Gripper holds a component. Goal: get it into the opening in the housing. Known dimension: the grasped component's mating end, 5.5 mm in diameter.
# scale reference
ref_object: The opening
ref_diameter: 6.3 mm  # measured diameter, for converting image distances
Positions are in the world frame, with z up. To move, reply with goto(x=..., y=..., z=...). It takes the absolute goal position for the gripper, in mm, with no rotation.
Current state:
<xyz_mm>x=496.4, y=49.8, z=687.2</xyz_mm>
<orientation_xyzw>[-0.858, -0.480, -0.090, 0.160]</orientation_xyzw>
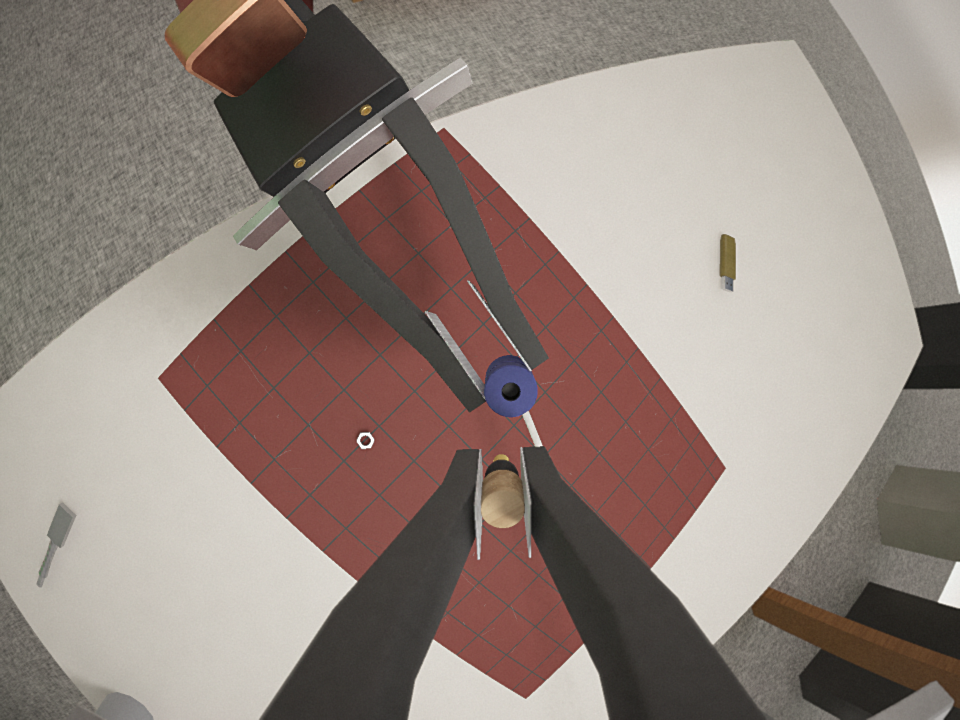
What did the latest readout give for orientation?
[-0.858, -0.480, -0.090, 0.160]

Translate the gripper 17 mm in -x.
goto(x=479.4, y=49.8, z=687.2)
